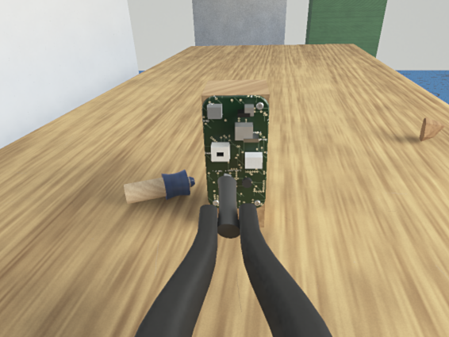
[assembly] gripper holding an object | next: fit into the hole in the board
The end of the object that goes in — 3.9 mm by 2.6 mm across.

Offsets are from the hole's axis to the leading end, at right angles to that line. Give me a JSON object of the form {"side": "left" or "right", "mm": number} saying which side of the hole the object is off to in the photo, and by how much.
{"side": "right", "mm": 5.5}

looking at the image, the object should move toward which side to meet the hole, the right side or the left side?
the left side

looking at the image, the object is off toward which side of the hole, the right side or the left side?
the right side

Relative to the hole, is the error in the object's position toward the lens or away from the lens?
Away from the lens

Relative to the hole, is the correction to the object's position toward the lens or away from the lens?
Toward the lens

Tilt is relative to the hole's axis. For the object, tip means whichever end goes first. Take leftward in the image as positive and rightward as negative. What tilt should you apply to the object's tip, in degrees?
-3.7°

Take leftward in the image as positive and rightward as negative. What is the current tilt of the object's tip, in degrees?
3.7°
